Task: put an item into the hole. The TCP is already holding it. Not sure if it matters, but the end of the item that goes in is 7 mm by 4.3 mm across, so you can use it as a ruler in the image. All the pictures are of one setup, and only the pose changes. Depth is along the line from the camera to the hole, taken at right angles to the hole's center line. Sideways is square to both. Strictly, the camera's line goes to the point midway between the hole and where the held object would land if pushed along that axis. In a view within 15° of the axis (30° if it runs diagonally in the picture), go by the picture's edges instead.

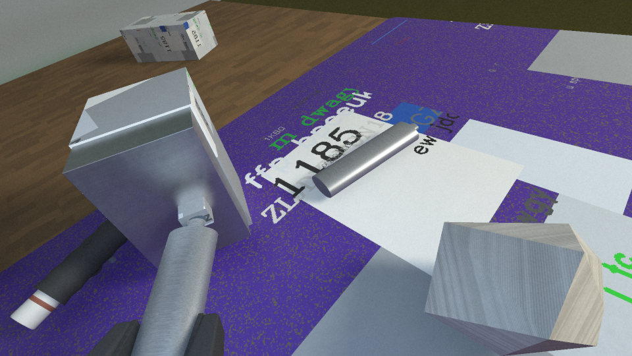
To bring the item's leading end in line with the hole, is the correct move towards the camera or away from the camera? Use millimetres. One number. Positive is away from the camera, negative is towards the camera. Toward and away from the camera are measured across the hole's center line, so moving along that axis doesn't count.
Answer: 1.2
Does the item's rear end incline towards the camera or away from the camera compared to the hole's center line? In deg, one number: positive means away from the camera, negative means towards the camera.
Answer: 8
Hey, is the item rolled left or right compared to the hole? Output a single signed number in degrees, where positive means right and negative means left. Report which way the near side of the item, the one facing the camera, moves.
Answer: 7
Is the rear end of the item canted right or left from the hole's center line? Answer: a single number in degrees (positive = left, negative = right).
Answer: 15
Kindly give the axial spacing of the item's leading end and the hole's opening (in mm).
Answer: 1.6 mm

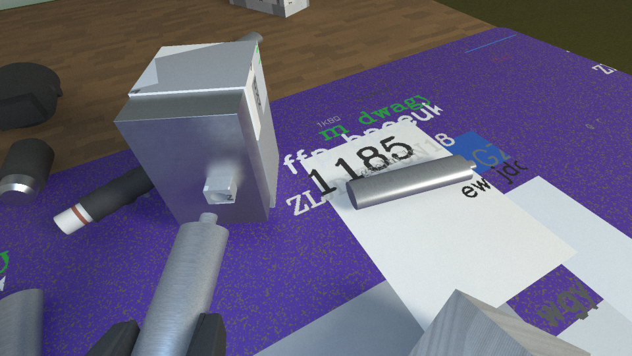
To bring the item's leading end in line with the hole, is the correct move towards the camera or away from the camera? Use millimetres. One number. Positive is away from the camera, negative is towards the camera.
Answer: 1.7
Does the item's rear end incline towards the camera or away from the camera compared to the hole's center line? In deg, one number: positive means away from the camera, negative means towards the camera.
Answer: 5
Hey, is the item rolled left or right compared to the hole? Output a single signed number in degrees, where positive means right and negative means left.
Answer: 5
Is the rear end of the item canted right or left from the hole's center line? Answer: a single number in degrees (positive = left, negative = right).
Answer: 3
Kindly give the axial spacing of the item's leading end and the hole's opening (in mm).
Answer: 11.6 mm

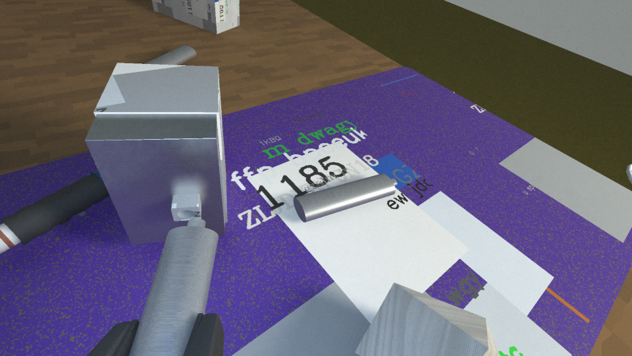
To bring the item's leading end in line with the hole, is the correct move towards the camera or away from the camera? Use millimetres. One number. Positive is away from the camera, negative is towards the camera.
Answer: 10.1
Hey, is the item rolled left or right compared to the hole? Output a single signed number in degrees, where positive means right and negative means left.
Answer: 1
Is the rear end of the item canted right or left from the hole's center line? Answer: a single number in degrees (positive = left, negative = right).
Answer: 8
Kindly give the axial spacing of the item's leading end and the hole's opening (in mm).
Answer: 12.2 mm

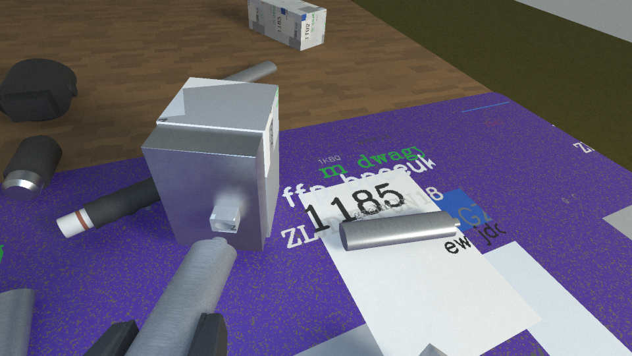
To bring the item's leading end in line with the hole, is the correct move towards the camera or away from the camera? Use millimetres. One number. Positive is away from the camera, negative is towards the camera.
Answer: 2.9
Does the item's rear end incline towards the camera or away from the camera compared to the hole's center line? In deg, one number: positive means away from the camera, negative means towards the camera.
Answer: -14
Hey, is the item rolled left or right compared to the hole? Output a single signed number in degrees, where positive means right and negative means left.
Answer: 0
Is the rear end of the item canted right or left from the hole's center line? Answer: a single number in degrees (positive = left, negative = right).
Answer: 6
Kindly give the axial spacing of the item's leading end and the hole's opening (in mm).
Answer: 10.1 mm
